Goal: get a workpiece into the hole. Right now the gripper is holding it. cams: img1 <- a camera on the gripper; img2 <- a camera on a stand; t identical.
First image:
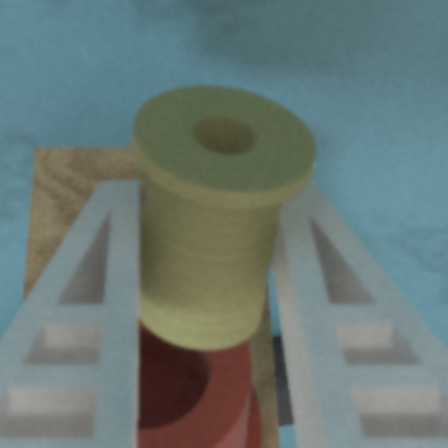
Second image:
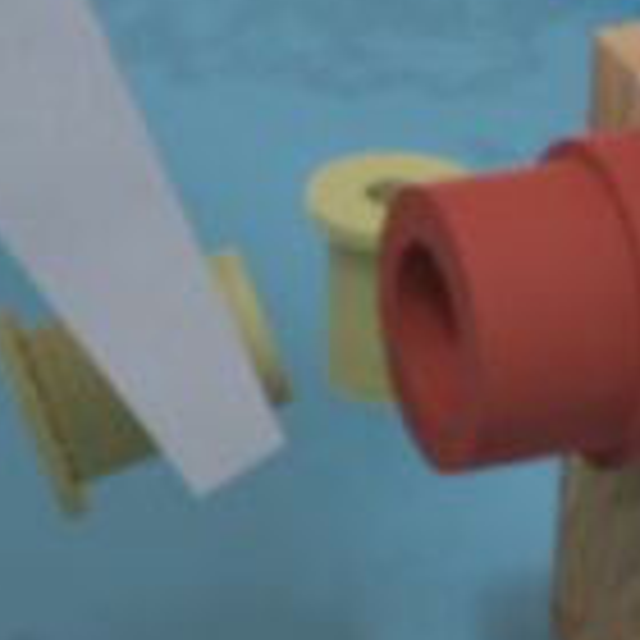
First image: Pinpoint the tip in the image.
(197, 302)

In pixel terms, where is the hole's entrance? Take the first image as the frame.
(144, 363)

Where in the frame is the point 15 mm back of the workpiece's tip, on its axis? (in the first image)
(215, 192)

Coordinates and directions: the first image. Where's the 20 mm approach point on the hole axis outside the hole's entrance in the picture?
(143, 271)

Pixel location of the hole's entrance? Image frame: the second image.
(427, 331)

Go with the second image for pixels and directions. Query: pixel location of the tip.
(262, 324)

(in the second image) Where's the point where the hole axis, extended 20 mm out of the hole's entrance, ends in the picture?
(210, 366)

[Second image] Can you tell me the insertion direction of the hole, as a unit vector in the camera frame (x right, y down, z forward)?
[0.95, -0.19, 0.24]

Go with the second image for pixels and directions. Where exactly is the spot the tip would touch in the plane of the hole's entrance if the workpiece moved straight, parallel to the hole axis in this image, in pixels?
(402, 302)

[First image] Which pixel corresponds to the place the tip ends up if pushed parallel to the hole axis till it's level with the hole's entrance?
(195, 361)

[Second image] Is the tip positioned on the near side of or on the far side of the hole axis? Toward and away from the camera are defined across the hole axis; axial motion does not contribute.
Far side

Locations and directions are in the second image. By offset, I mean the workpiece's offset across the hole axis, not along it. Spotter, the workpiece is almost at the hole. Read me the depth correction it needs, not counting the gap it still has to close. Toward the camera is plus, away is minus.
+5 mm

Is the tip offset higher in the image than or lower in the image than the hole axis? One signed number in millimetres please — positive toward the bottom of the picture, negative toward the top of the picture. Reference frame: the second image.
-3

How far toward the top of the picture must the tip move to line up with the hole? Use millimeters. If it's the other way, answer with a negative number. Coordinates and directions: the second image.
-3

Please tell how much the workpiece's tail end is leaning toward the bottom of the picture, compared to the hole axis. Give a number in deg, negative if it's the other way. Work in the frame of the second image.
13

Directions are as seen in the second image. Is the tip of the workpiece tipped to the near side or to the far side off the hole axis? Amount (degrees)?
16° to the near side

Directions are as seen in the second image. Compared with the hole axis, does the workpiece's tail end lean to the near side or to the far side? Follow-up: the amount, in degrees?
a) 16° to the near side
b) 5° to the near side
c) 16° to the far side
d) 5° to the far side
c
